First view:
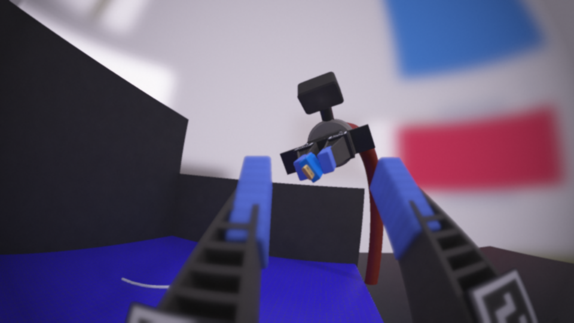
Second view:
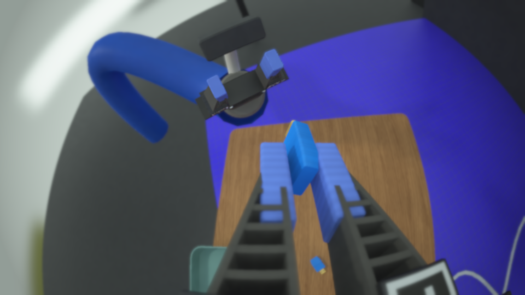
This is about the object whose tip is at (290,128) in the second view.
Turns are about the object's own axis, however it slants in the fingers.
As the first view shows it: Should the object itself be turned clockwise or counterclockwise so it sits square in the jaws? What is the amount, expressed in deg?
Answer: clockwise, 17 deg
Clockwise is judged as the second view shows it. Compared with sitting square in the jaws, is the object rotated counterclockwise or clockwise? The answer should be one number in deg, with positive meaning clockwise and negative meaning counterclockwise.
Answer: 17
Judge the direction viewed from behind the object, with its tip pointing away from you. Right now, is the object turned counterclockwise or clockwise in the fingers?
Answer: clockwise
